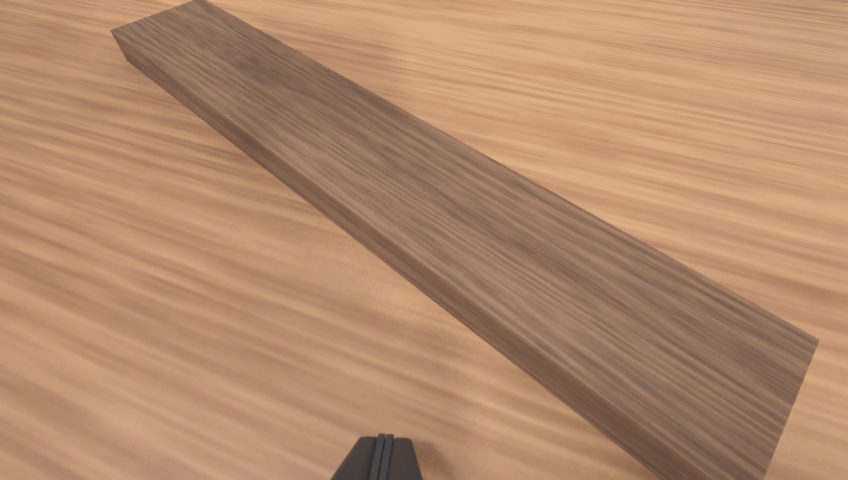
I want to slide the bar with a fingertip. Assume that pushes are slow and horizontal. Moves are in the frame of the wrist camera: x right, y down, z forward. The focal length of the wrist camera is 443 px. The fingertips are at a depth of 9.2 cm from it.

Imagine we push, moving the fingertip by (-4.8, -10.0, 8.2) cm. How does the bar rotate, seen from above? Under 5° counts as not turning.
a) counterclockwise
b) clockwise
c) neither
b
